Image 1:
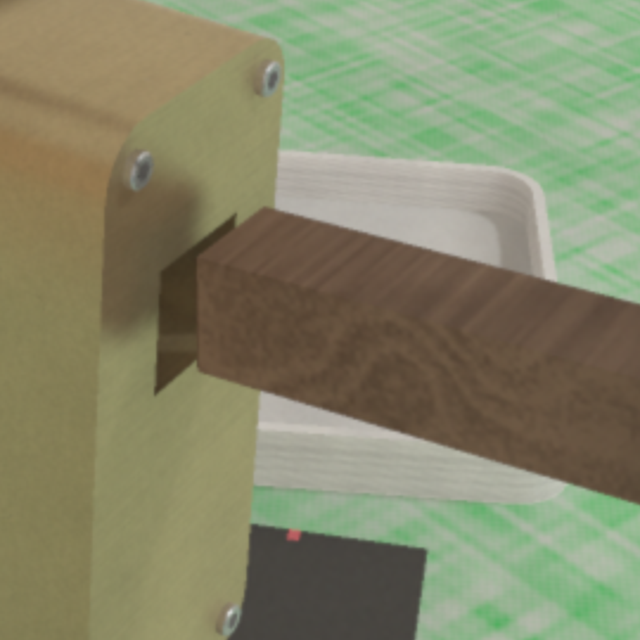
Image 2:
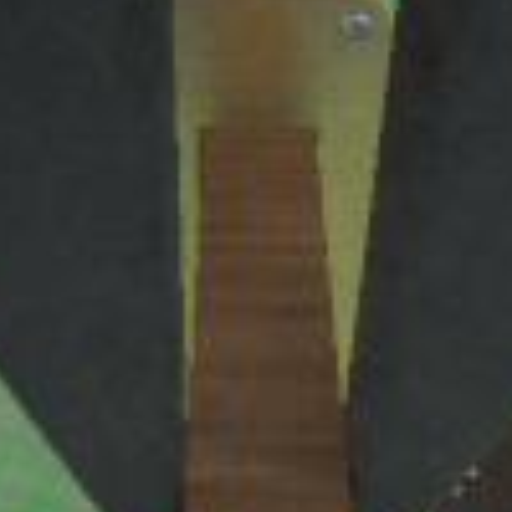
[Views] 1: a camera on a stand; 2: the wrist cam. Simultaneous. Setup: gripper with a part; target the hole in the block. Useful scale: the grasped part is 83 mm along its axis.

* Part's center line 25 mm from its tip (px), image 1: (416, 340)
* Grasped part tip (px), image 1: (227, 287)
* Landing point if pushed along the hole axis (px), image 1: (197, 276)
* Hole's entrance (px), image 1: (195, 303)
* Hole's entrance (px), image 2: (257, 177)
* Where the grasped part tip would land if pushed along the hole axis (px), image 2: (258, 156)
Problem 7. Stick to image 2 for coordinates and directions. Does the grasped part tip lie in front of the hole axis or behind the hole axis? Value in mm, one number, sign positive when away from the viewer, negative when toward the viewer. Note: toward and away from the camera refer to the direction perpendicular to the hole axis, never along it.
-3.7
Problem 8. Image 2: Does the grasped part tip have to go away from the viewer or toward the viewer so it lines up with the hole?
Away
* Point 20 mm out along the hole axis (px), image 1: (342, 356)
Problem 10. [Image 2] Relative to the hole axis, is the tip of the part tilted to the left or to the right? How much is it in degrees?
0 deg
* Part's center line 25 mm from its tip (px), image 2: (260, 266)
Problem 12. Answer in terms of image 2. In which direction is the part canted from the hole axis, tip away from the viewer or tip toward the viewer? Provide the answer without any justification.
Away
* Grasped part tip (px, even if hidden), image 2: (258, 171)
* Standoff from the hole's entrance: 4.1 mm
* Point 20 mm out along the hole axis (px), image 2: (259, 259)
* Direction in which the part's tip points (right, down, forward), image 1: [-0.87, -0.21, 0.45]
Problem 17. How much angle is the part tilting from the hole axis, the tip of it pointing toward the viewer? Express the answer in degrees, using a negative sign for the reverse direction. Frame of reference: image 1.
-3
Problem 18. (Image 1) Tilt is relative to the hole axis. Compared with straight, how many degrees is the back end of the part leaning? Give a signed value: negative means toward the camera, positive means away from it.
-3°
